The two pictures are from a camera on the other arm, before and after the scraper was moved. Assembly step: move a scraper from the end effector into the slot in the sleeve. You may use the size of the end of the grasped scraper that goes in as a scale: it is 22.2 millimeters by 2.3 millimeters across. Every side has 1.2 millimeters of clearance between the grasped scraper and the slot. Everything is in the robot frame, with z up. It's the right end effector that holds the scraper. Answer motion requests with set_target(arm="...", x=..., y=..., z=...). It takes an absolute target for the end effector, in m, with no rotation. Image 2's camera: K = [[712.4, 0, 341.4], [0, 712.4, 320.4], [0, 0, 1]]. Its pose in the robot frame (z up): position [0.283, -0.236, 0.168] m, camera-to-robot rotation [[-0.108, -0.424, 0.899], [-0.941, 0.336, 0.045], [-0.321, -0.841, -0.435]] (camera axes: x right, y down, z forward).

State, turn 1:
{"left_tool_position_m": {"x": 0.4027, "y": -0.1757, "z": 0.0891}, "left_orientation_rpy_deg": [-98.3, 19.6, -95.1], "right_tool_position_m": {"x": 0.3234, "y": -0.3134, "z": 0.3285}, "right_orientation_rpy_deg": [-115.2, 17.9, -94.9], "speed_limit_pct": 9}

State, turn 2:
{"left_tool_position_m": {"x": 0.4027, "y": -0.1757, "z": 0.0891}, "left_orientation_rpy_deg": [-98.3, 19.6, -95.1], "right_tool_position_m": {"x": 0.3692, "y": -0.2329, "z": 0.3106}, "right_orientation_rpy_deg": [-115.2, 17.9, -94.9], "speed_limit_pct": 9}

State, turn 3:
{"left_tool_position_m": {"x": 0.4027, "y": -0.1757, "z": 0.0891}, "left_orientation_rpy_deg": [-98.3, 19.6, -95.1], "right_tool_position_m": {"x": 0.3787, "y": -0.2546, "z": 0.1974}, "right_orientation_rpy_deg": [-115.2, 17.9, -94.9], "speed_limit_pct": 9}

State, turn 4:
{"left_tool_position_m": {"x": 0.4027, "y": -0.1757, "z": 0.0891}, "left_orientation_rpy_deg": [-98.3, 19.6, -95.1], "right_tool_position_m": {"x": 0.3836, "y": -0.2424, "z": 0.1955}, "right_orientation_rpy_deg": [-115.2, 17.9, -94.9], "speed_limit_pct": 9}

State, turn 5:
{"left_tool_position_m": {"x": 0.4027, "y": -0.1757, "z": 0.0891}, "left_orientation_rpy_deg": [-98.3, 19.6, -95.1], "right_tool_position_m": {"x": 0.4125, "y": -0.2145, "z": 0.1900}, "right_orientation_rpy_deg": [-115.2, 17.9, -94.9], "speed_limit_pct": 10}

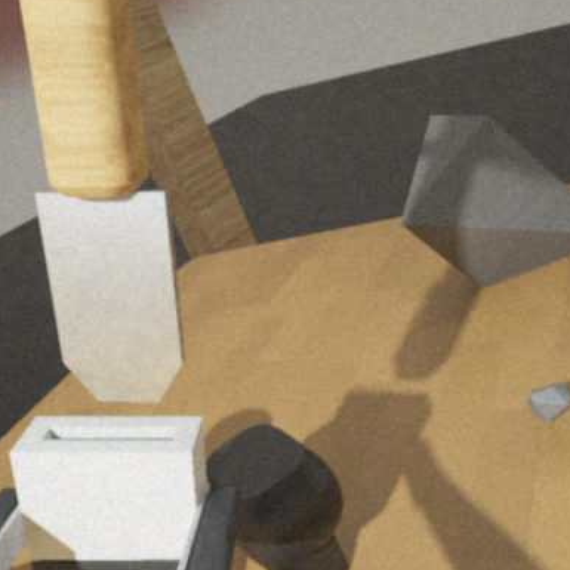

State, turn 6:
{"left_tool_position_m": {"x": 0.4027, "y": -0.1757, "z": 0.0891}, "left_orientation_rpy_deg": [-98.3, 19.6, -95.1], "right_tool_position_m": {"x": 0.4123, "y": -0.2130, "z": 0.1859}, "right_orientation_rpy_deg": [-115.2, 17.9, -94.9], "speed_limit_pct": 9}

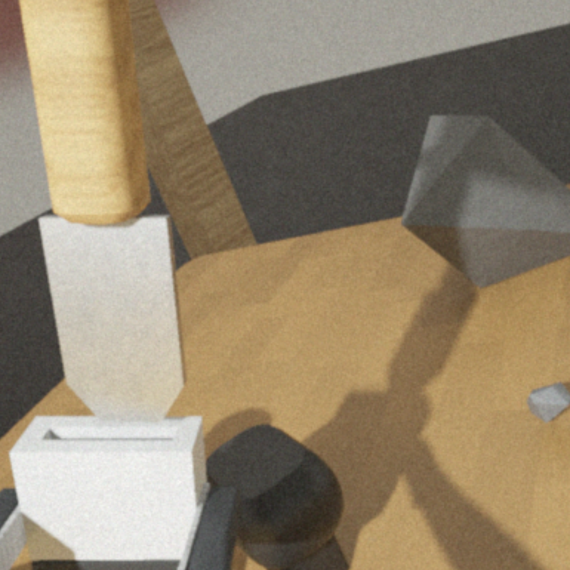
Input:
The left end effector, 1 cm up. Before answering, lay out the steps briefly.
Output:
Now at {"x": 0.4027, "y": -0.1757, "z": 0.0891}
Move by {"x": 0.0000, "y": 0.0000, "z": 0.0100}
x: 0.4027 + 0.0000 = 0.4027
y: -0.1757 + 0.0000 = -0.1757
z: 0.0891 + 0.0100 = 0.0991
=> set_target(arm="left", x=0.4027, y=-0.1757, z=0.0991)
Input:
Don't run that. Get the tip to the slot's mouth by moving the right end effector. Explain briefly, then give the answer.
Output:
Now at {"x": 0.4123, "y": -0.2130, "z": 0.1859}
Move by {"x": -0.0003, "y": 0.0049, "z": -0.0010}
x: 0.4123 - 0.0003 = 0.4120
y: -0.2130 + 0.0049 = -0.2081
z: 0.1859 - 0.0010 = 0.1849
=> set_target(arm="right", x=0.4120, y=-0.2081, z=0.1849)
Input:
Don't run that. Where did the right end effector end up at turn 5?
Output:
{"x": 0.4125, "y": -0.2145, "z": 0.1900}
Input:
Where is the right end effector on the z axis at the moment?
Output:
0.1859 m
